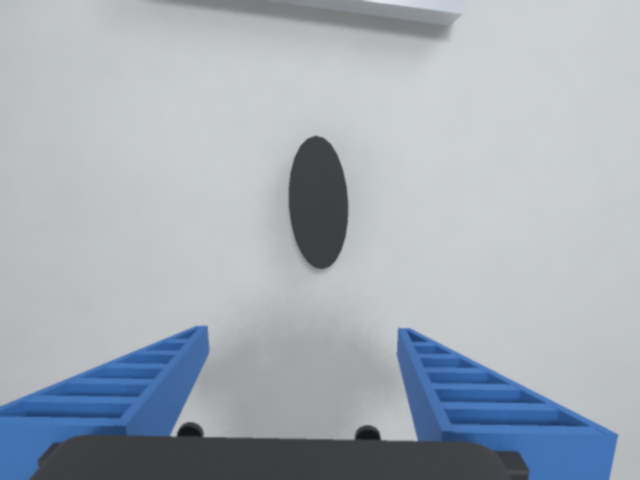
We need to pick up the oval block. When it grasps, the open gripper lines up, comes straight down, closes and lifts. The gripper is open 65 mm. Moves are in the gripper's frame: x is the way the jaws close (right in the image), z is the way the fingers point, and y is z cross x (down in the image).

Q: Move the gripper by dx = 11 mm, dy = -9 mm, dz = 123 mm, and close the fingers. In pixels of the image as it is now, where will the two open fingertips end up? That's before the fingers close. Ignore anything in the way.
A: (281, 233) and (386, 233)

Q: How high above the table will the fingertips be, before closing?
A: 13 mm

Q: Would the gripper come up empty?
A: No

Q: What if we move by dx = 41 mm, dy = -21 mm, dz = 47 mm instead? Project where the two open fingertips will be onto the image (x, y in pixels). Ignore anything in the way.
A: (328, 245) and (476, 246)

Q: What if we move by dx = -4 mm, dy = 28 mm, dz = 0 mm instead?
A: (203, 408) and (383, 411)

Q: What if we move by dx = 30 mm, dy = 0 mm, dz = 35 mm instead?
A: (302, 301) and (456, 302)

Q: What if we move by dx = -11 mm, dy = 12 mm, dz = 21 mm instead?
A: (197, 341) and (359, 342)

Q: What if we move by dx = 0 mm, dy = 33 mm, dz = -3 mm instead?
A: (212, 427) and (394, 430)

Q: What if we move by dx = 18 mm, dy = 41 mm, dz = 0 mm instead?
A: (264, 441) and (442, 444)

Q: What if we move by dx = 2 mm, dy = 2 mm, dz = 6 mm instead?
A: (219, 336) and (400, 338)

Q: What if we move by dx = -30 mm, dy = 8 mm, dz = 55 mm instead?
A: (180, 299) and (315, 301)
